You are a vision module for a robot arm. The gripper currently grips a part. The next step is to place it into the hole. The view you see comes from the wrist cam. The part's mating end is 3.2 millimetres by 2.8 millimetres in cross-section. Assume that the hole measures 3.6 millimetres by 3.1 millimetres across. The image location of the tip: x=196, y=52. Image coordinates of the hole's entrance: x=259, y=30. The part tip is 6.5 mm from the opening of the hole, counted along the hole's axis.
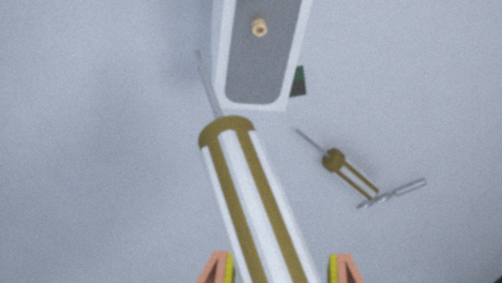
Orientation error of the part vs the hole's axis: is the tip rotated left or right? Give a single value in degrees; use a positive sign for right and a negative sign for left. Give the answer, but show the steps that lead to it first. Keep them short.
Tip at x=196, y=52
50 mm back along its center line: x=227, y=139
If it were straight, that would be at x=193, y=136
The difference has a component of 32.9 px right
At about 3.0 px/mm, that's 32.9 / 3.0 = 11.0 mm
Its back end leans asin(11.0 / 50) = 13° that way, so its tip points left
=> -13
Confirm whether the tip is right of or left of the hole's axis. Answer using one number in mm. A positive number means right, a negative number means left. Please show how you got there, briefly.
Tip at x=196, y=52, hole at x=259, y=30
Gap along the axis ≈ 6.5 mm
Pushed straight in, it lands at x=196, y=44
Its miss has a component of 64.5 px left
Scale that way ≈ 2.37 px/mm
Offset = 64.5 / 2.37 = 27.2 mm
=> -27.2
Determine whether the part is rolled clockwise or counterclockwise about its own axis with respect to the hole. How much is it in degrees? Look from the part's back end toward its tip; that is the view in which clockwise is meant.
Hard to tell from this view: somewhere between 21° clockwise and 17° counterclockwise. A closer look or another angle would help.
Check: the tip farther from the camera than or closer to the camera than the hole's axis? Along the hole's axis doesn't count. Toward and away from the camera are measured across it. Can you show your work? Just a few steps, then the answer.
Tip at x=196, y=52, hole at x=259, y=30
Gap along the axis ≈ 6.5 mm
Pushed straight in, it lands at x=196, y=44
Its miss has a component of 9.5 px farther from the camera
Scale that way ≈ 1.99 px/mm
Offset = 9.5 / 1.99 = 4.8 mm
=> Farther
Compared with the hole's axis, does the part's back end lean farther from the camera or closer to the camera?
Farther
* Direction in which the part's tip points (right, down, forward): [-0.28, -0.77, 0.57]
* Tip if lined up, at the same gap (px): x=261, y=38
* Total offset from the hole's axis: 27.7 mm
